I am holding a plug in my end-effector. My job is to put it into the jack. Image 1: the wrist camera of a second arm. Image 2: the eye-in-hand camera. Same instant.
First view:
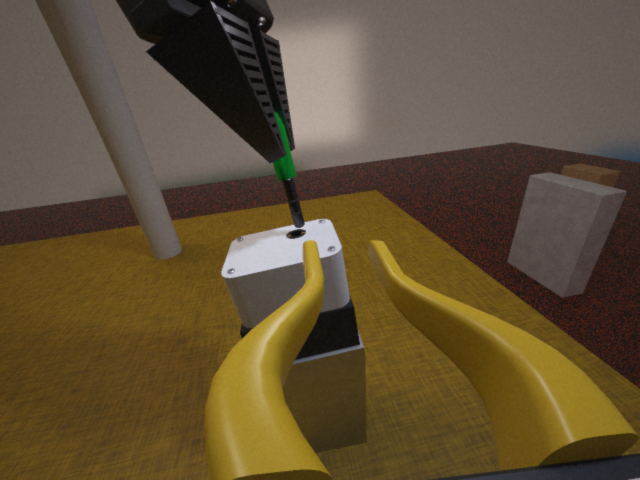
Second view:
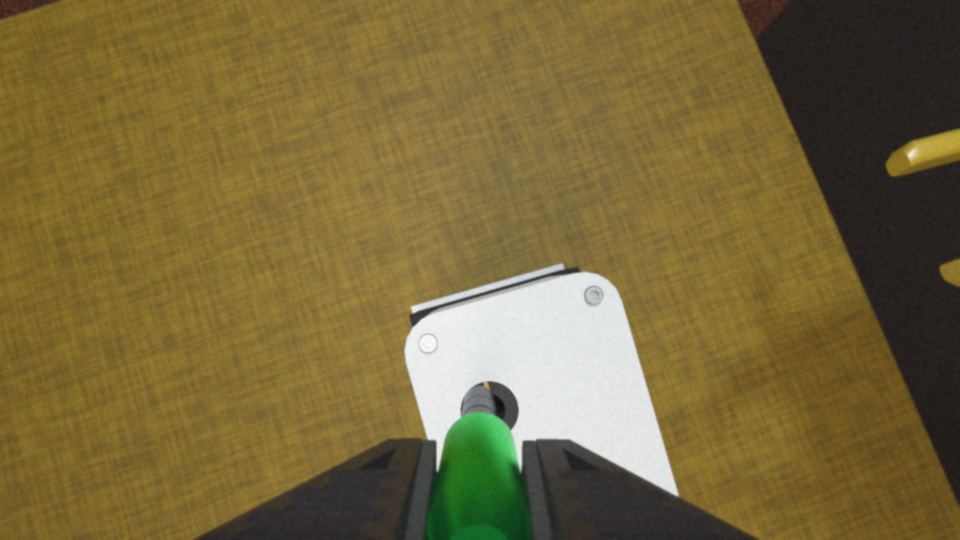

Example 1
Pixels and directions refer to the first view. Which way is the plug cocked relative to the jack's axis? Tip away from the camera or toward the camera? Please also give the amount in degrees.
toward, 2°

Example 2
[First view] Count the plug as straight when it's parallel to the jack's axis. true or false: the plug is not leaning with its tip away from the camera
true

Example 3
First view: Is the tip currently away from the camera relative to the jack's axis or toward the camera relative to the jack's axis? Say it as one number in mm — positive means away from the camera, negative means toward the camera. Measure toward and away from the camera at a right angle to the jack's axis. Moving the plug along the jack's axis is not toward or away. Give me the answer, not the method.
1

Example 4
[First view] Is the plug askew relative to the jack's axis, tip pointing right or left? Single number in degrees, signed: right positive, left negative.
2

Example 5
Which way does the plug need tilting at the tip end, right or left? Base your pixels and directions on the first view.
Left

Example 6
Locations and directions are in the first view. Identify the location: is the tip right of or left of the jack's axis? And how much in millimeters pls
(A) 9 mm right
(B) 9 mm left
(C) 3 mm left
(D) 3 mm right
D

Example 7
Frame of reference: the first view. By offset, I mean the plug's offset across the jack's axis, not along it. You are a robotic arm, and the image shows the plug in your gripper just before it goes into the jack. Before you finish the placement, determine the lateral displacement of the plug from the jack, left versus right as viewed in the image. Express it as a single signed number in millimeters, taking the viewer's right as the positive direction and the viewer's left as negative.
+3 mm
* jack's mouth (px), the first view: (296, 233)
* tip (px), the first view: (300, 226)
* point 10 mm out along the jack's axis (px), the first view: (292, 218)
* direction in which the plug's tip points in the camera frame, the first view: [0.21, 0.88, 0.43]
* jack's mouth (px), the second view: (489, 410)
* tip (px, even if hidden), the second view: (479, 400)
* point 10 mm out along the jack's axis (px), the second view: (492, 421)
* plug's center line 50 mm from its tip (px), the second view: (479, 504)
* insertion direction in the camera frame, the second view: [-0.03, 0.03, 1.00]
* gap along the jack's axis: 4 mm
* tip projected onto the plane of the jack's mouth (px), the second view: (479, 397)
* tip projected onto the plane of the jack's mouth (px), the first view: (301, 231)
